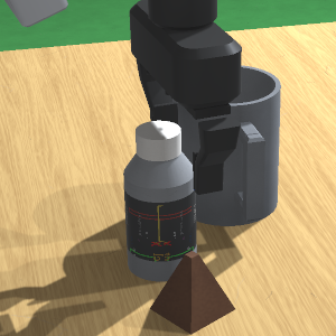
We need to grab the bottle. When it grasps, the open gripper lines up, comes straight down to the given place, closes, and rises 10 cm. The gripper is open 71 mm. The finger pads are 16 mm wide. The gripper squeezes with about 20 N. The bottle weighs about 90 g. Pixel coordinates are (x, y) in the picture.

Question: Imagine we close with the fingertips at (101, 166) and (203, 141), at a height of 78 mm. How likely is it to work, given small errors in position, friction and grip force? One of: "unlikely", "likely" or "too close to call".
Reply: likely
